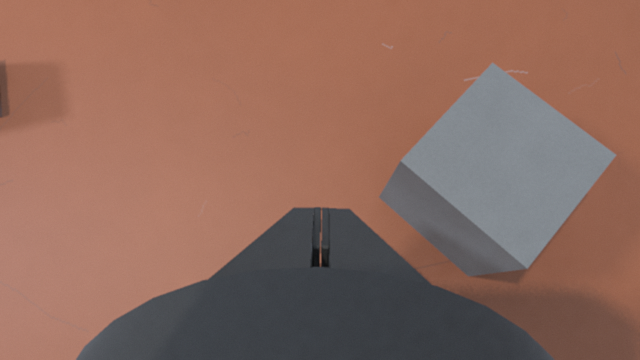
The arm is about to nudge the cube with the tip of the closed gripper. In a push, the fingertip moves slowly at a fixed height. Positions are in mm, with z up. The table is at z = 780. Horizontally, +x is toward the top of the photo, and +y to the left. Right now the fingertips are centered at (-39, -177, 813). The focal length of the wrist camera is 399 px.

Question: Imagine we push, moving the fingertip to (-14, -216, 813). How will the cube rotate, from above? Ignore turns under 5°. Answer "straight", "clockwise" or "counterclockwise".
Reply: clockwise

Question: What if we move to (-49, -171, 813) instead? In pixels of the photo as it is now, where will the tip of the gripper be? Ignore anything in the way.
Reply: (296, 262)
